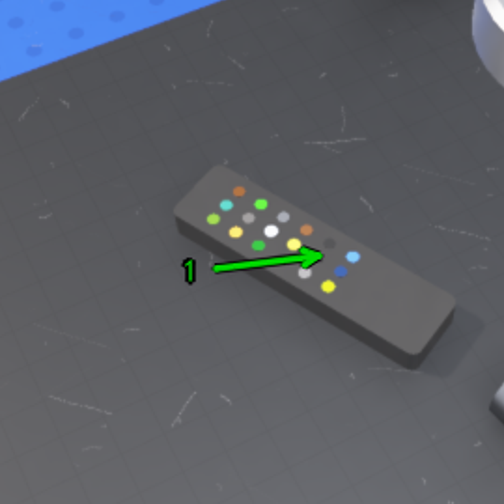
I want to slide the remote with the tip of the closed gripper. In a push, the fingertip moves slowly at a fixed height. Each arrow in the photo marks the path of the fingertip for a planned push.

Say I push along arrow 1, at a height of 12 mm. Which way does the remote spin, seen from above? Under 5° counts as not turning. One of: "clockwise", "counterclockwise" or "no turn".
clockwise
